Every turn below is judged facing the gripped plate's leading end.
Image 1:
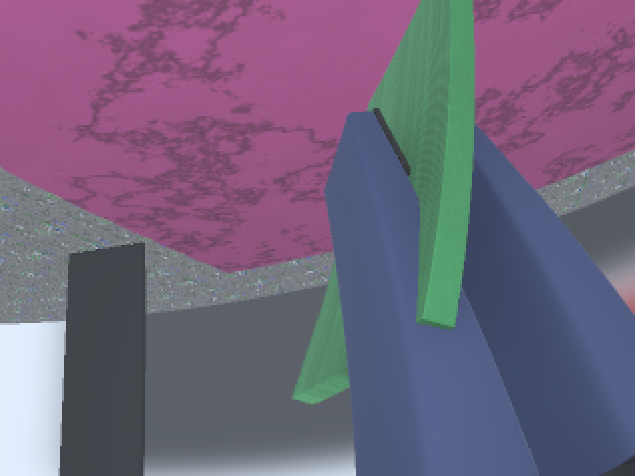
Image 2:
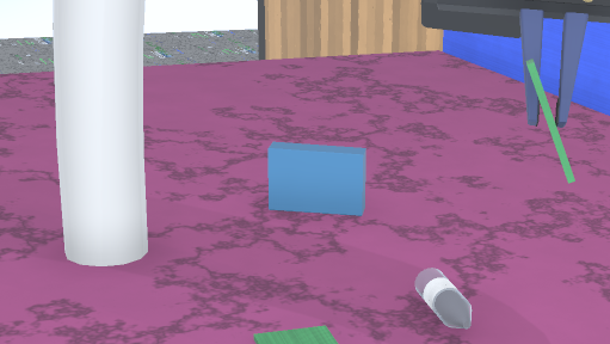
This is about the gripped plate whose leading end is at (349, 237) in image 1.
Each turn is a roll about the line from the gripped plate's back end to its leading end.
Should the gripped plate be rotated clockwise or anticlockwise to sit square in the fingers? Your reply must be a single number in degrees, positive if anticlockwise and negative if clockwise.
-24

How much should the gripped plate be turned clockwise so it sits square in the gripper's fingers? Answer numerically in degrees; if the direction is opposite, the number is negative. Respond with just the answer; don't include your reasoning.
+24

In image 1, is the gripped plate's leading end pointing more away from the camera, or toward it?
away
